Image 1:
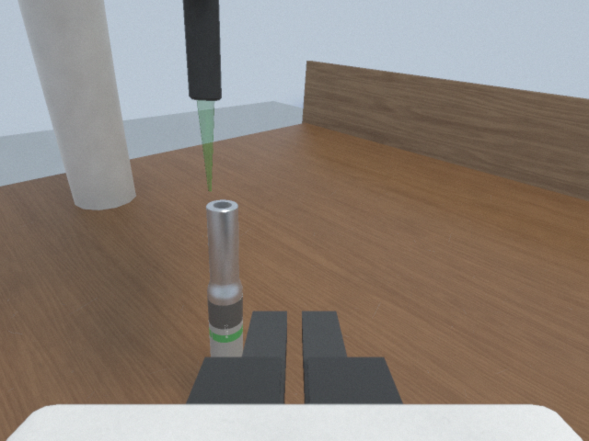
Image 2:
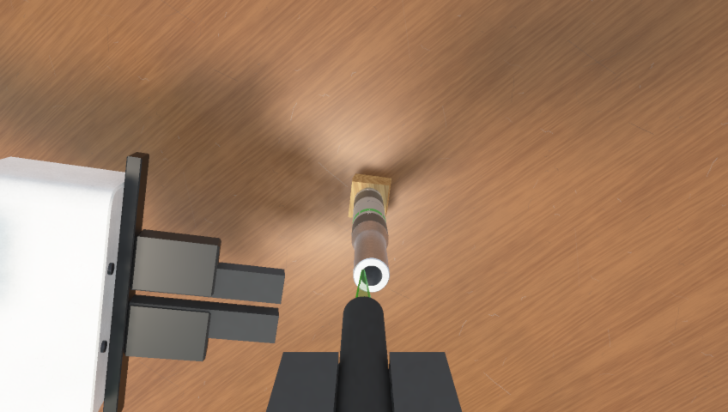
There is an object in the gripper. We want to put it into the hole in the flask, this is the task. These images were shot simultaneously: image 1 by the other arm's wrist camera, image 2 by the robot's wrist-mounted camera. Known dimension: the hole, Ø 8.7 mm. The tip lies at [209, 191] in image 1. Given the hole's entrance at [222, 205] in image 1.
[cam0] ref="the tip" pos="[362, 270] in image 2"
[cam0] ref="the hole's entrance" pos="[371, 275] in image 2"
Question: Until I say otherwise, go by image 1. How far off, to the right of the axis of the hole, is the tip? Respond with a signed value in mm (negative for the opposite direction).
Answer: -5.3

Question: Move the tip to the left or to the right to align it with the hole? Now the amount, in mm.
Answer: 5.3 mm right

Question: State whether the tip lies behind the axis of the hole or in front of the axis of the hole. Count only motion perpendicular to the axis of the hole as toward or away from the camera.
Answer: in front

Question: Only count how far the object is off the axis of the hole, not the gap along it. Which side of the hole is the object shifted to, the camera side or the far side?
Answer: The camera side, 3.1 mm.

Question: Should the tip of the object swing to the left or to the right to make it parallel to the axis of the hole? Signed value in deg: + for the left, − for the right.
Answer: 0

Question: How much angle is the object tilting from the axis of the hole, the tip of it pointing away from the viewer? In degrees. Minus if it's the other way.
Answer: 0
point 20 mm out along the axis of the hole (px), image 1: [221, 162]
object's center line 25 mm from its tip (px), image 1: [207, 133]
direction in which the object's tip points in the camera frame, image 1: [-0.06, 0.92, 0.39]
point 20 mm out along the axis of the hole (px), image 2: [372, 295]
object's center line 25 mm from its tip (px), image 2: [363, 296]
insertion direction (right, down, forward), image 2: [0.00, -0.24, 0.97]
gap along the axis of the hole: 7.9 mm
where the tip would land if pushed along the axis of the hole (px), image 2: [362, 263]
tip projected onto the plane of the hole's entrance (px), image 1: [210, 207]

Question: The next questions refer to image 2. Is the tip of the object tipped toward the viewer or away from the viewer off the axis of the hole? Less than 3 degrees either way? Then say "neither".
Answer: neither
